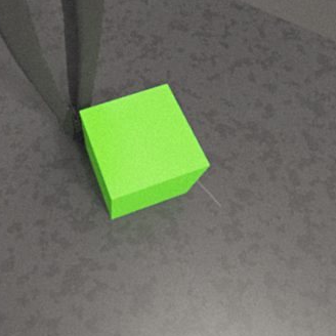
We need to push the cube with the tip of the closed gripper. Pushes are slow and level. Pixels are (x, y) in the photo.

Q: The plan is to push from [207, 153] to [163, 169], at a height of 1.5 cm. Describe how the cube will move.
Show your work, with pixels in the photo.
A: In the photo, it goes mostly left.
The center of mass is at [137, 155]. Projected to the push's height, it's at [136, 162].
The push's line passes below the center of mass.
Pushing left, below the center of mass, turns it clockwise.
Answer: It slides, and turns clockwise by about 10° (seen from above).
